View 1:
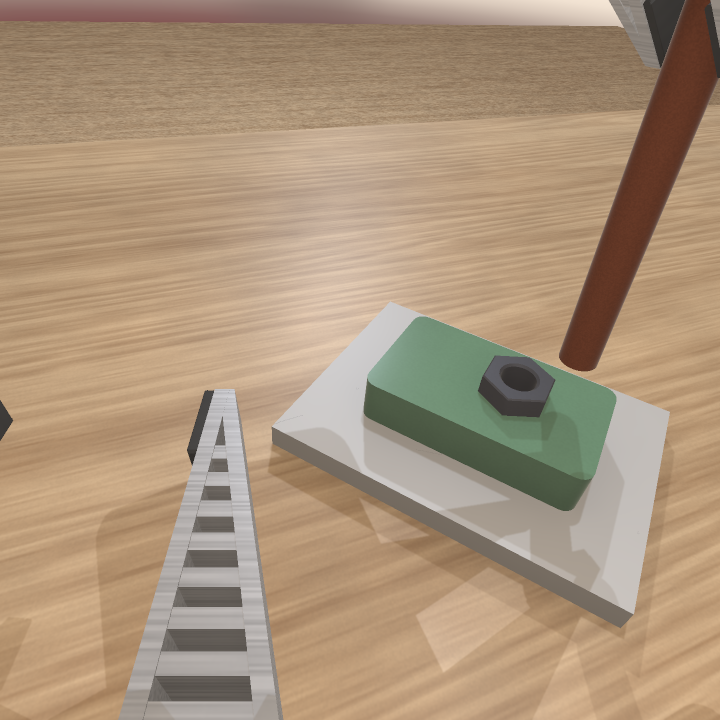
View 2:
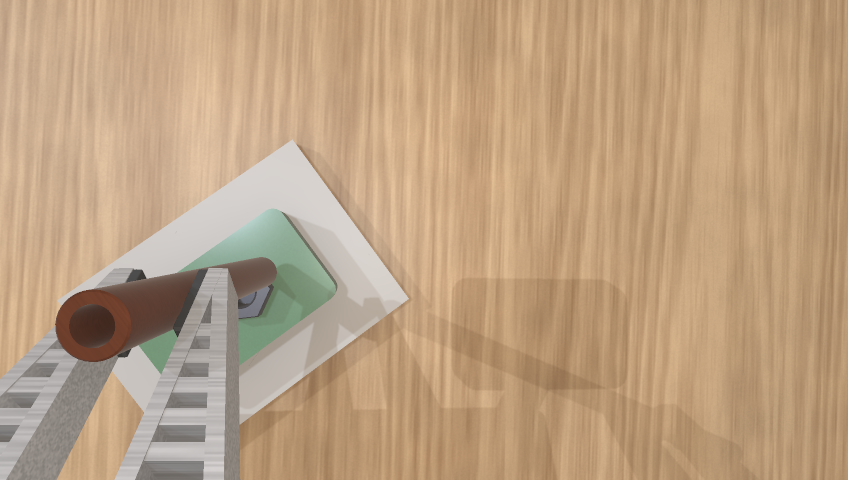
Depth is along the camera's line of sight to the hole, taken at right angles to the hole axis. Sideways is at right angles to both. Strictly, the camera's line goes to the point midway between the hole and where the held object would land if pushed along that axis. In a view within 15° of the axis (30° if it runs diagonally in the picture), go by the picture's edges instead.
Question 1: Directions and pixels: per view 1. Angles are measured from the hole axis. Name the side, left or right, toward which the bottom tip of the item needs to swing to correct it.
left

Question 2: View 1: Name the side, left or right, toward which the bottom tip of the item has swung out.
right

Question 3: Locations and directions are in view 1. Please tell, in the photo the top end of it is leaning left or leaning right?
left

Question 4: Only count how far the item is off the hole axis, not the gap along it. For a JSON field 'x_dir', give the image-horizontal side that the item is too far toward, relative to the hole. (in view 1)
right
